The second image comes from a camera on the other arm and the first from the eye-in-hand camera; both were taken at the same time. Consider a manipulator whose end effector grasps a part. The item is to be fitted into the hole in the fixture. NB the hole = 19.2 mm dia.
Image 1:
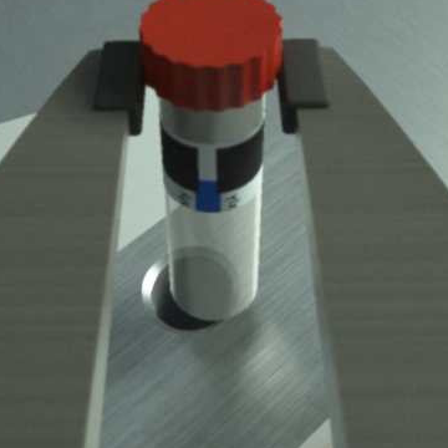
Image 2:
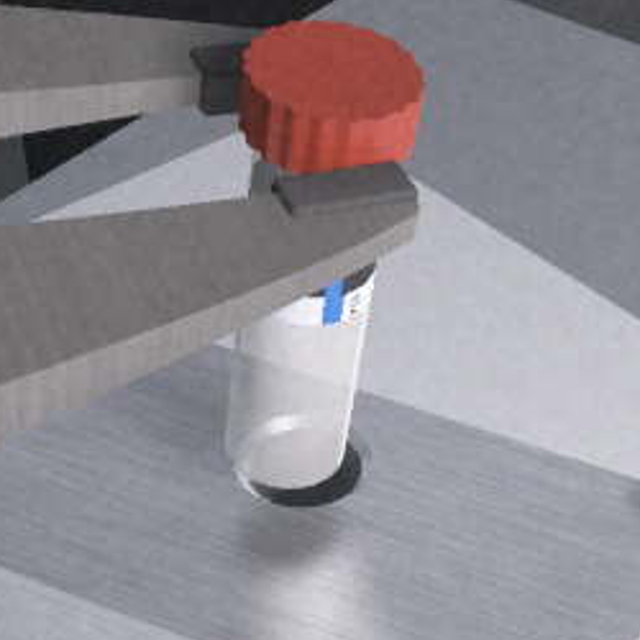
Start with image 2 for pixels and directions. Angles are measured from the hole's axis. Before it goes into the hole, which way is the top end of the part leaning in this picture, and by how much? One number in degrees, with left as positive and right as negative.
-7°
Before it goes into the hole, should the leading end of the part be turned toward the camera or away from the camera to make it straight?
toward
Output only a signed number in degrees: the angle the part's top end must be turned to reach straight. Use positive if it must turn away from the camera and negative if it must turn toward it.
3
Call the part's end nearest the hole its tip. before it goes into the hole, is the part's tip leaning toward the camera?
no
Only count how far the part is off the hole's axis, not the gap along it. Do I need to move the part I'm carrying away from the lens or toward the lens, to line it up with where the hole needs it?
I need to move it away from the lens.
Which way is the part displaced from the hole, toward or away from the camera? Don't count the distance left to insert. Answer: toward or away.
toward
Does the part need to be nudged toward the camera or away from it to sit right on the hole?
Away from it
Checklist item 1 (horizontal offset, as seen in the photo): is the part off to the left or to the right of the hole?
Left
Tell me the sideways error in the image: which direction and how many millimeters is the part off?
Left, 2.9 mm
